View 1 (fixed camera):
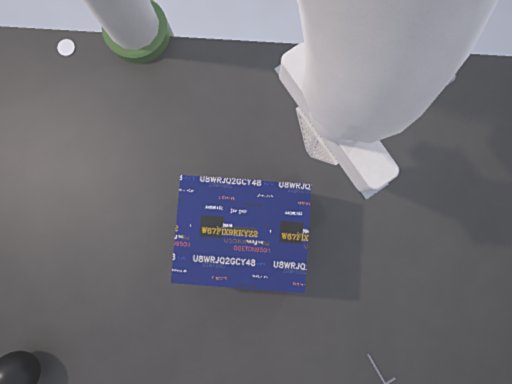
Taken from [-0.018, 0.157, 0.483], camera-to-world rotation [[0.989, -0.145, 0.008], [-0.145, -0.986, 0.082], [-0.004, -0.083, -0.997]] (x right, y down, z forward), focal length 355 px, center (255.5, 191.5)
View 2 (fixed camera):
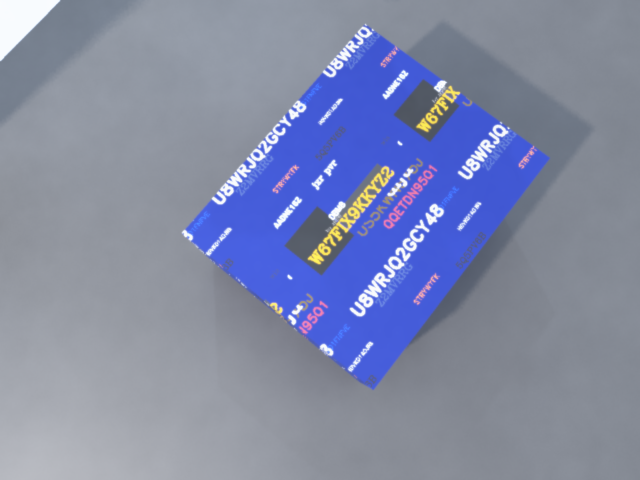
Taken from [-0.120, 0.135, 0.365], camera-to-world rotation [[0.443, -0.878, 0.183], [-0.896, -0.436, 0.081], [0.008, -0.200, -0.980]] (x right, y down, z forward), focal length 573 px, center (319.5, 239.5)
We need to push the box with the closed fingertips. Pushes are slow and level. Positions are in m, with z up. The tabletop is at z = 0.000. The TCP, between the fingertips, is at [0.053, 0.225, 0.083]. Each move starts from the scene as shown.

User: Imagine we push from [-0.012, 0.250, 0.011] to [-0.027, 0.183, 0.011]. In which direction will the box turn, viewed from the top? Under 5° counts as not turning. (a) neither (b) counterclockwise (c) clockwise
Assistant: a

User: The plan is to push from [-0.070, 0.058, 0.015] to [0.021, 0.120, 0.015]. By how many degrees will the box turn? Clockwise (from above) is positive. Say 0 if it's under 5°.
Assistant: -34

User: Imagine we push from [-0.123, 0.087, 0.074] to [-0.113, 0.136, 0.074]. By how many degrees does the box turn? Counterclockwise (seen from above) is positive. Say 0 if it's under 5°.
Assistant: -17

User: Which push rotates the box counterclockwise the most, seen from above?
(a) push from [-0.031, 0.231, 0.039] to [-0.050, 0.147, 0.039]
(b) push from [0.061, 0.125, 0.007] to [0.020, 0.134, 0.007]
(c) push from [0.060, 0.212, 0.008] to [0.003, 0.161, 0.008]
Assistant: (a)
